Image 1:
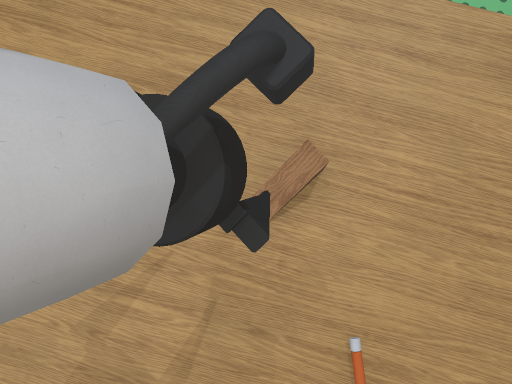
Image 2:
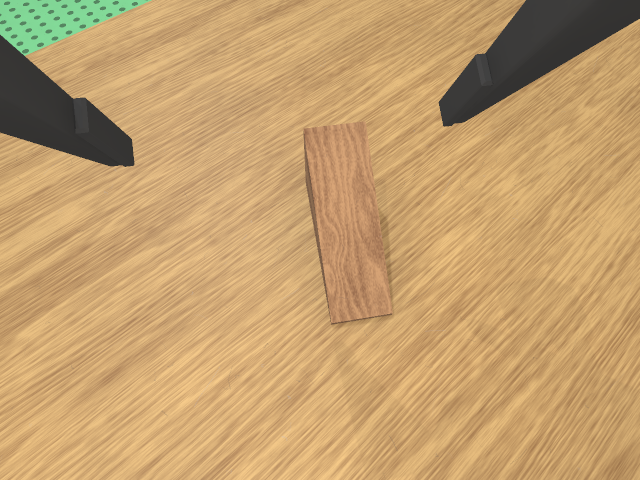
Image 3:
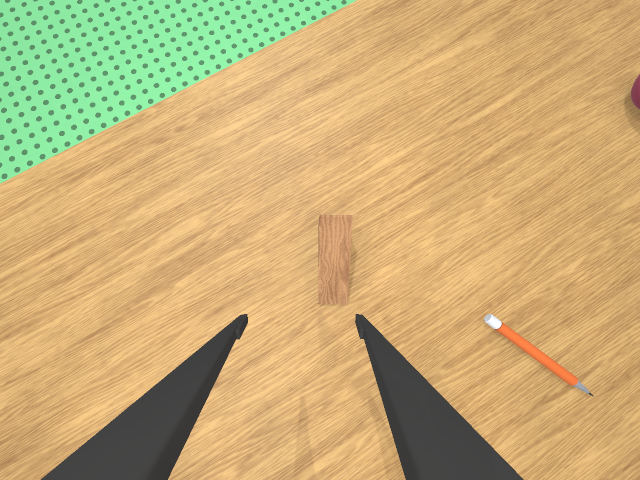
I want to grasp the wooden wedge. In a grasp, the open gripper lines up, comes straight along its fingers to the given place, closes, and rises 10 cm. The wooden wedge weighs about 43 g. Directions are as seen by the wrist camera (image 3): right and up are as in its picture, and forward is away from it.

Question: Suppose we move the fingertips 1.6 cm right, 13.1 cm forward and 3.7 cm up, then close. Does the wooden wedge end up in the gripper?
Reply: Yes.
